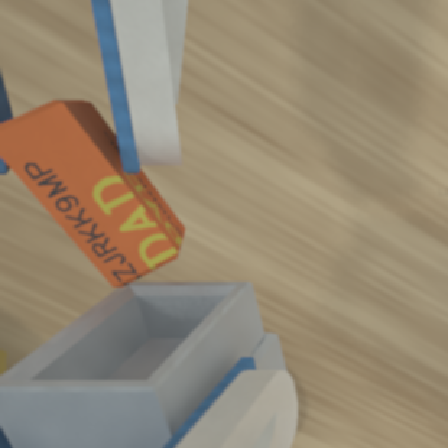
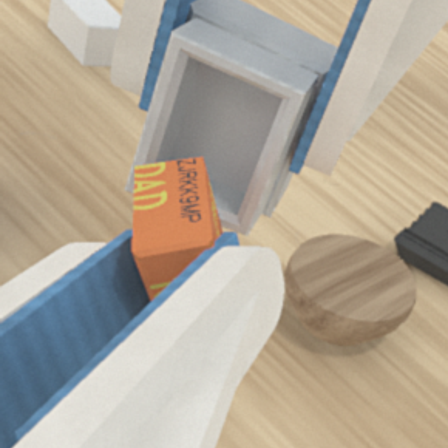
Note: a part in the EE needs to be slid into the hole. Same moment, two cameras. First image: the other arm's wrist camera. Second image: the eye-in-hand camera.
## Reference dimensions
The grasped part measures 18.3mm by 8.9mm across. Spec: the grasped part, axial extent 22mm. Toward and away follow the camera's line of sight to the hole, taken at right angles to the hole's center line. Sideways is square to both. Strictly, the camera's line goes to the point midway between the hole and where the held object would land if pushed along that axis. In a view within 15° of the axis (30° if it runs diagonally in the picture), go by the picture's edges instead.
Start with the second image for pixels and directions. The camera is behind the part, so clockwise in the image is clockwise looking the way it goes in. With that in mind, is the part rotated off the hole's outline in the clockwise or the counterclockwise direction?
It's rotated off in the counterclockwise direction.
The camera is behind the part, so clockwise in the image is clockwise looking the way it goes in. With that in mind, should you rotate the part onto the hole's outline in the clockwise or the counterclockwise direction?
Rotate it in the clockwise direction.
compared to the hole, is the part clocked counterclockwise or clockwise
counterclockwise
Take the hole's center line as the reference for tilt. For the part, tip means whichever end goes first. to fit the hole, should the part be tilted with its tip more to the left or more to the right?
right
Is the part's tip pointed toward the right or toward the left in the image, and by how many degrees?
Toward the left, 21°
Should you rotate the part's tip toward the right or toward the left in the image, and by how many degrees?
Toward the right, 21°
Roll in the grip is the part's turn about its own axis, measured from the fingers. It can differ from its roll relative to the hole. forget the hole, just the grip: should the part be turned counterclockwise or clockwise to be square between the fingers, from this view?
counterclockwise
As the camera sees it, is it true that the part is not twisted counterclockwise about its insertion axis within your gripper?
Yes
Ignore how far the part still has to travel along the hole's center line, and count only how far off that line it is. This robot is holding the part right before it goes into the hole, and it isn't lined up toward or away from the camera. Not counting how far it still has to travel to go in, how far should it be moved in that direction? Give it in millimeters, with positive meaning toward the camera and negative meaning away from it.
+9 mm
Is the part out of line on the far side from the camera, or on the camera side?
On the far side from the camera, 9 mm.
